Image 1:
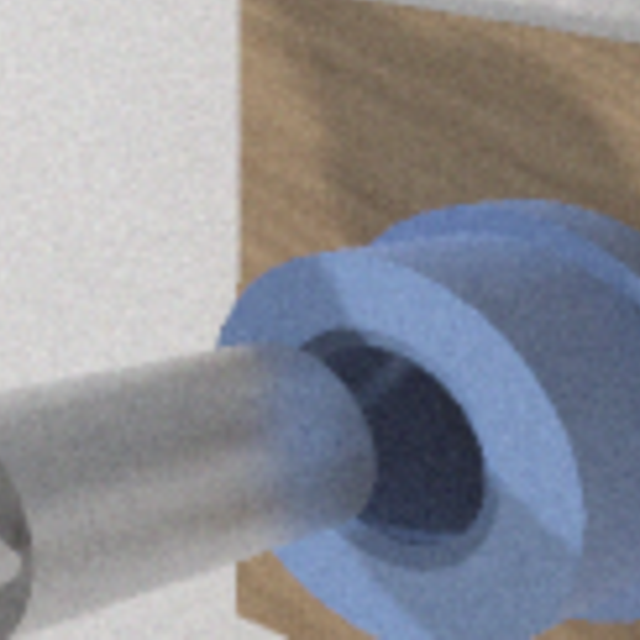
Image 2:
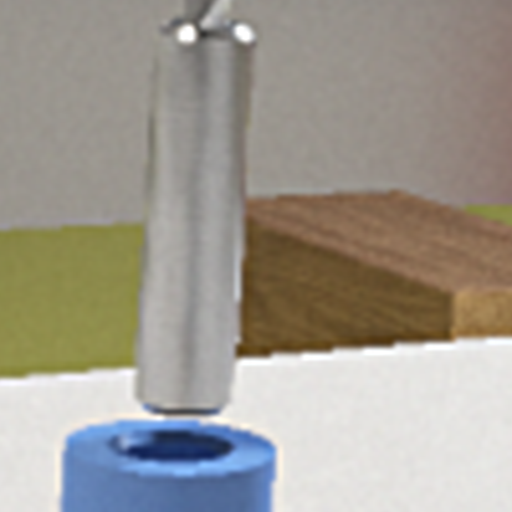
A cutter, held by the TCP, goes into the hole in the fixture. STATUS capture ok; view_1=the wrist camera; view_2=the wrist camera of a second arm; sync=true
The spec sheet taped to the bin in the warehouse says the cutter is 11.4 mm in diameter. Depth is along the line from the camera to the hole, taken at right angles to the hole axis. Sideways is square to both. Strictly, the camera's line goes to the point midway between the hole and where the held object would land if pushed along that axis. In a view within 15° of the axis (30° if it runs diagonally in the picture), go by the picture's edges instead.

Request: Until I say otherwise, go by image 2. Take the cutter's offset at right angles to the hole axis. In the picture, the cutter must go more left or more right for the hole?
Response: More left

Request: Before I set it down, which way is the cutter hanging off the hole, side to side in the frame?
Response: Right

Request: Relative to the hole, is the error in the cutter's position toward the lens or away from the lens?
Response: Away from the lens

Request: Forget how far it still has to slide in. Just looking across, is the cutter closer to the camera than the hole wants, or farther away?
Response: farther away
